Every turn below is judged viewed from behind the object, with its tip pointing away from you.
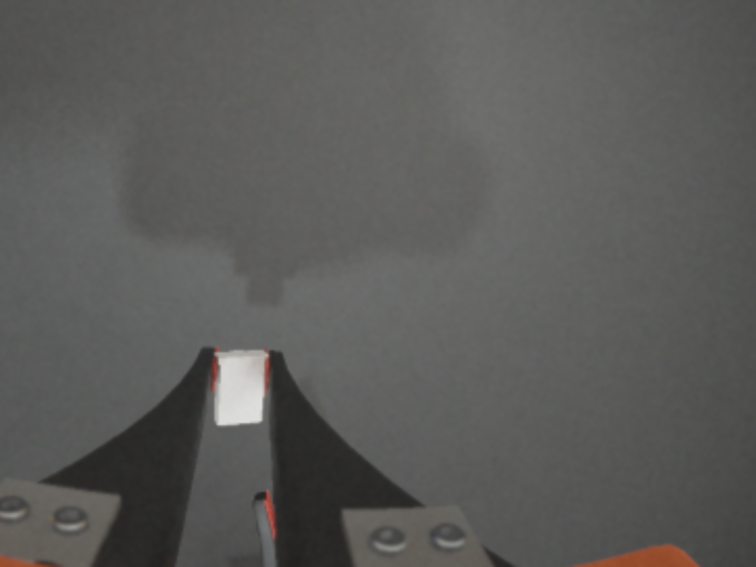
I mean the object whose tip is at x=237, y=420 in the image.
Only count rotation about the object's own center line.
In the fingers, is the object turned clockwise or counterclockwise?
Counterclockwise
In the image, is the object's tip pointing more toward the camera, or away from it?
Away
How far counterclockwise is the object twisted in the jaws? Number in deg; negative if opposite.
+19
